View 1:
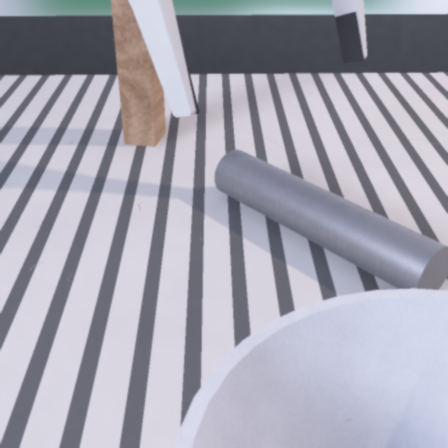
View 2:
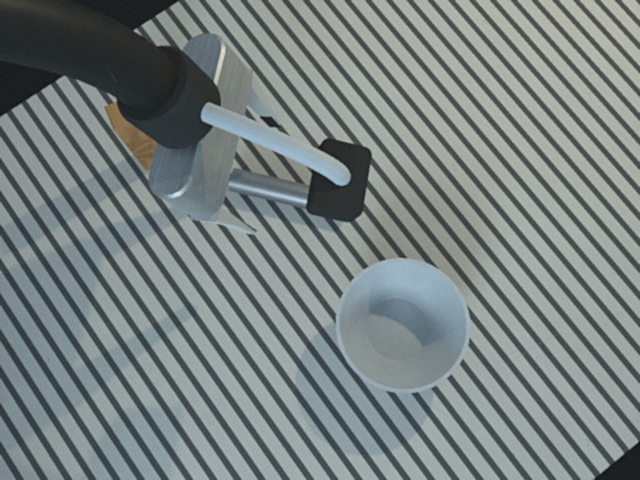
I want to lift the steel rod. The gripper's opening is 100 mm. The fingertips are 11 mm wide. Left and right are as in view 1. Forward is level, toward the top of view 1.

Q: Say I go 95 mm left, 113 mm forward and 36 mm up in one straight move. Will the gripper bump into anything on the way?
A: No.
